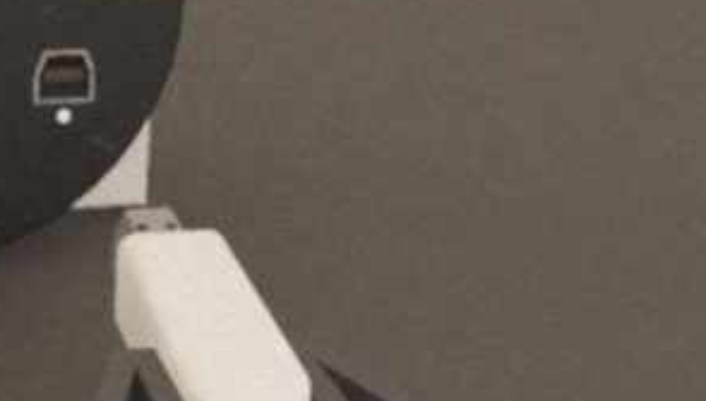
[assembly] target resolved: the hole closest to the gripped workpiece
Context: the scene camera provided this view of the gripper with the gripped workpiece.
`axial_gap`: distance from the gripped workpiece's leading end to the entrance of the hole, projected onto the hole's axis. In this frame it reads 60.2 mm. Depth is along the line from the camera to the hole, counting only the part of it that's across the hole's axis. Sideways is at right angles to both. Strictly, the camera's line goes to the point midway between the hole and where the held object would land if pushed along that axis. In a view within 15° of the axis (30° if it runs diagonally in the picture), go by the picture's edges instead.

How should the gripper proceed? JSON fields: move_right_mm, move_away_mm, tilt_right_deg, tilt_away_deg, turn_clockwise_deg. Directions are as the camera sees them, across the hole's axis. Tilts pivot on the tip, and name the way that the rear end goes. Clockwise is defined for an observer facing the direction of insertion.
{"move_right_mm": 0.0, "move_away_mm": 0.0, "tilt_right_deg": 0, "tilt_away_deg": 0, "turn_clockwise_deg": 0}
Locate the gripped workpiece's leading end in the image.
(145, 234)
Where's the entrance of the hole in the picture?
(64, 76)
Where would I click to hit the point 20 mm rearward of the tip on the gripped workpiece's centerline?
(183, 309)
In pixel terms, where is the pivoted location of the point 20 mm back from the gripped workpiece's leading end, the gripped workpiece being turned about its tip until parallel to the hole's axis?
(183, 309)
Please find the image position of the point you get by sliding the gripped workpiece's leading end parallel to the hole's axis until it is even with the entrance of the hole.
(64, 76)
